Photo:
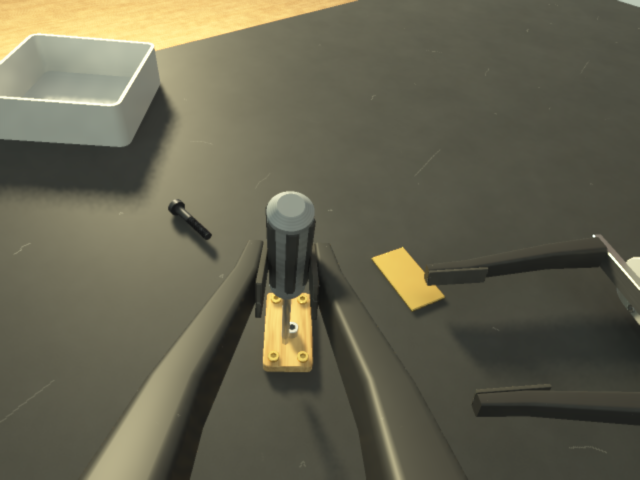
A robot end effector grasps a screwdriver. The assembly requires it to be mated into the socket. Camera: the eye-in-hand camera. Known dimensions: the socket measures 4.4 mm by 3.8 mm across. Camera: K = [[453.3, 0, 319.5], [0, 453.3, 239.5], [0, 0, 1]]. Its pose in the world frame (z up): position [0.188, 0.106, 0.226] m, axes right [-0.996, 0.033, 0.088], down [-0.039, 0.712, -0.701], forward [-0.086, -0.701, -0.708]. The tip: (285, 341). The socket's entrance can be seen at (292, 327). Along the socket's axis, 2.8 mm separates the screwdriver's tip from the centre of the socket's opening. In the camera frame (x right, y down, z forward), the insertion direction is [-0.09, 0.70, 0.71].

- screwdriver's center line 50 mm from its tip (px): (286, 306)
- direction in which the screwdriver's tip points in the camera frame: [-0.08, 0.50, 0.86]
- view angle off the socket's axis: 34 degrees
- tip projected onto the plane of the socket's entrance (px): (285, 344)
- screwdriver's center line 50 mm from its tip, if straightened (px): (288, 282)
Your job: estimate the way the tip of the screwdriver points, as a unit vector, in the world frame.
[-0.01, -0.25, -0.97]
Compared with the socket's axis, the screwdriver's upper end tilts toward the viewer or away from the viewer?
toward
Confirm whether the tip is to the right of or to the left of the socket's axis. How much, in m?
left, 0.0032 m
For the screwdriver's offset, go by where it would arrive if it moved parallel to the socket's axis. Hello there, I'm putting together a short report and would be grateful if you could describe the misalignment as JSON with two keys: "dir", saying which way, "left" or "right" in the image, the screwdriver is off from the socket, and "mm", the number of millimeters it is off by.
{"dir": "left", "mm": 3.2}
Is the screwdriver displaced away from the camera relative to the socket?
No
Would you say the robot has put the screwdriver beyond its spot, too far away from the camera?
No
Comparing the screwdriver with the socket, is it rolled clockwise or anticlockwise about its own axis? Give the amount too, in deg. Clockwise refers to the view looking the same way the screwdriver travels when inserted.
Can't tell exactly from this view: probably between 26 degrees clockwise and 14 degrees anticlockwise. I'd look again from closer, or from another side.
